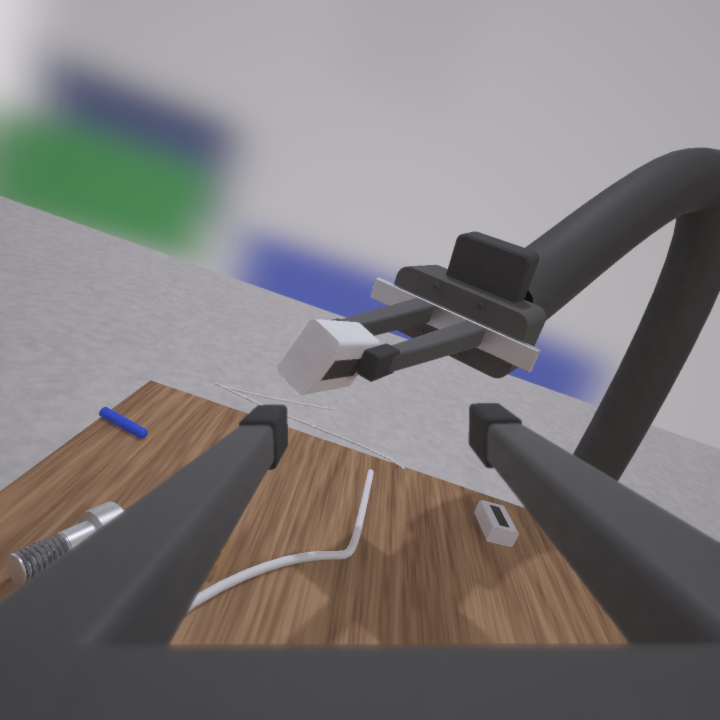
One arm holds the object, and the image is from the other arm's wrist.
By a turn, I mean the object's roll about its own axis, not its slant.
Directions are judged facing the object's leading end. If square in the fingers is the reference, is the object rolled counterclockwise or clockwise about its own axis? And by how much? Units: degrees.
clockwise, 15°
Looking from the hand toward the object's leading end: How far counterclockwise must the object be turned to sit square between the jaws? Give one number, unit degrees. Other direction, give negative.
-15
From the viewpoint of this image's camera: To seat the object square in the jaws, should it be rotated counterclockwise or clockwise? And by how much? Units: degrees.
counterclockwise, 15°
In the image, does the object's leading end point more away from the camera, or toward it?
toward
